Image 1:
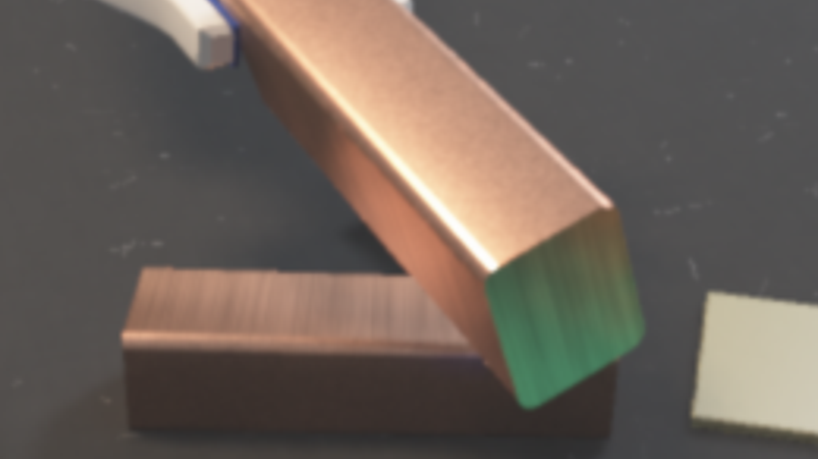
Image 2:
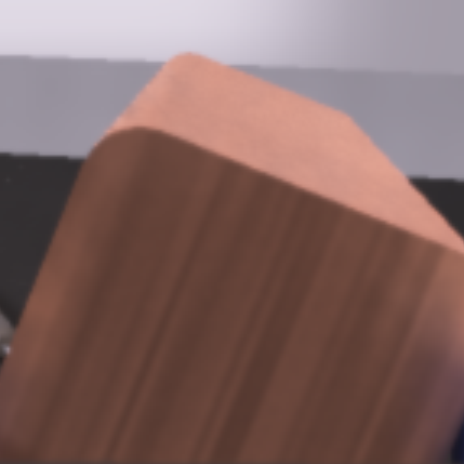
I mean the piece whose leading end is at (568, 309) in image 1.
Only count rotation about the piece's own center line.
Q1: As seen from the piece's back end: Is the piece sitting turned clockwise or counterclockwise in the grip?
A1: clockwise
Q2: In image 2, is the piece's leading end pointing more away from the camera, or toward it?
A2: away
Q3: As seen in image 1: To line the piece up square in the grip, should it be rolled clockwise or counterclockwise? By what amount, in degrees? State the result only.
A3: clockwise, 22°
